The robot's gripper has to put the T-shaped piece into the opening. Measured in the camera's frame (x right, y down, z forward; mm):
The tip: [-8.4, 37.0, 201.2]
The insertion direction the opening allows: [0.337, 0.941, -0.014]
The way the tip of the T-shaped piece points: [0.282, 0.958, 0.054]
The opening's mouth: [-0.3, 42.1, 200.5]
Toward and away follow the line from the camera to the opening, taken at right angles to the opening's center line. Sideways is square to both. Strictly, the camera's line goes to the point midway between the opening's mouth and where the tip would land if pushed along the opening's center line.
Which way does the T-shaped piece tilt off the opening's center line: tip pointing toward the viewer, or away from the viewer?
away
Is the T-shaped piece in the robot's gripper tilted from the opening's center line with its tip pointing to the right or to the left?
left
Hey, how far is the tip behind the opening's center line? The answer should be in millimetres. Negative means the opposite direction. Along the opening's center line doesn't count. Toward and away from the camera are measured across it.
1
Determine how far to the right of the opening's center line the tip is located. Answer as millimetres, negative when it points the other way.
-6
